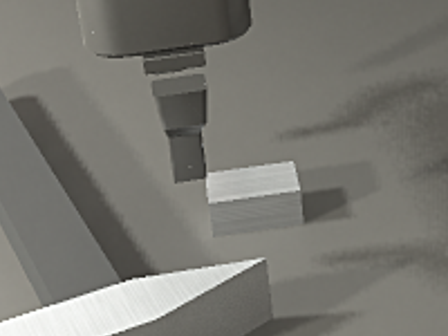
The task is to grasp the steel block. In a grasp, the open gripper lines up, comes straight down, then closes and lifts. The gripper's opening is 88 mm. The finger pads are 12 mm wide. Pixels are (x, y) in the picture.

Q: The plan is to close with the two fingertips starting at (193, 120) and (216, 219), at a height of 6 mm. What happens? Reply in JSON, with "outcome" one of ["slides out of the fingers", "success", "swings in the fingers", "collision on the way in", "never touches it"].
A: {"outcome": "collision on the way in"}
